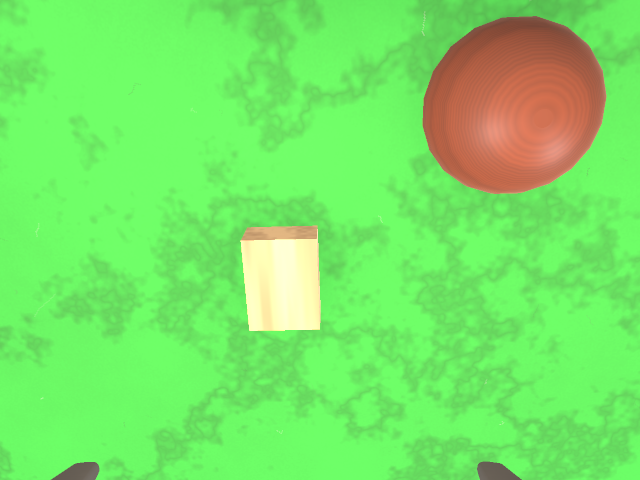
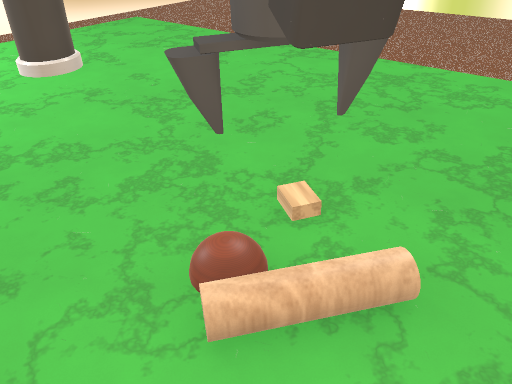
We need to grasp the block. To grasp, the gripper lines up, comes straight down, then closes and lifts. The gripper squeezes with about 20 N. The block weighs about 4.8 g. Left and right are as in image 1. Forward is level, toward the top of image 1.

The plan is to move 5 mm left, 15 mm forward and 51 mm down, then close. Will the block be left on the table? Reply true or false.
false

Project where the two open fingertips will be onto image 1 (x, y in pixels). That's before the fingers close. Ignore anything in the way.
(148, 302) and (419, 300)

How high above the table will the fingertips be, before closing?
7 mm

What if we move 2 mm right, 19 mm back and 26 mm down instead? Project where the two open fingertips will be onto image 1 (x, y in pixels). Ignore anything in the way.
(158, 445) and (450, 445)

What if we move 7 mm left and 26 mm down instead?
(118, 392) and (425, 391)

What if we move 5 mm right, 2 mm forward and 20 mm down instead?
(150, 399) and (474, 398)
